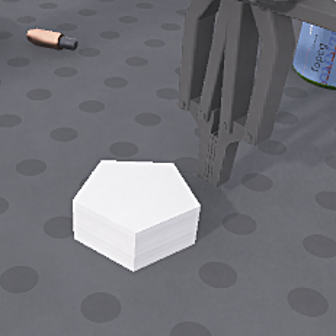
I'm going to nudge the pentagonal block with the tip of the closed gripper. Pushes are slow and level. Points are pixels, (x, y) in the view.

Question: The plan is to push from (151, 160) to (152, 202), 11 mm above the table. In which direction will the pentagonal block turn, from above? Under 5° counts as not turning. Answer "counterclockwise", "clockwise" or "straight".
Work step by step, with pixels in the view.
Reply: In the view, it goes mostly down.
The center of mass is at (135, 210).
The push's line passes right of the center of mass.
Pushing down, right of the center of mass, turns it clockwise.
Answer: clockwise
